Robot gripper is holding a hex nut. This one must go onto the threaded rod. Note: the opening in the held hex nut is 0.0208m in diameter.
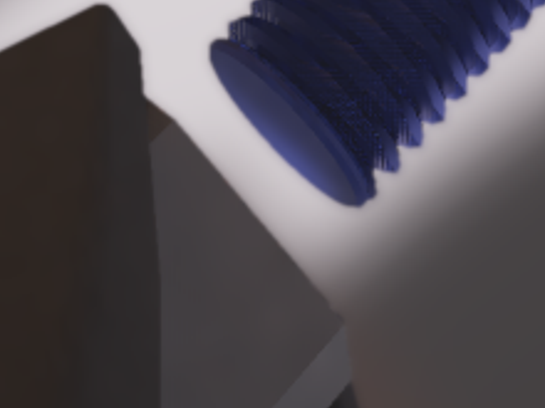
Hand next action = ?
It's lined up and straight, so push it straight on.
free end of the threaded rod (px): (277, 127)
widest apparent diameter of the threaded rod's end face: 212 px
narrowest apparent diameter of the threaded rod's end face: 43 px
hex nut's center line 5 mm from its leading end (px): (168, 241)
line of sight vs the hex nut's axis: 83°
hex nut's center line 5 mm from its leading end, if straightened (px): (168, 240)
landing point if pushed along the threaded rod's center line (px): (278, 127)
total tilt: 0°
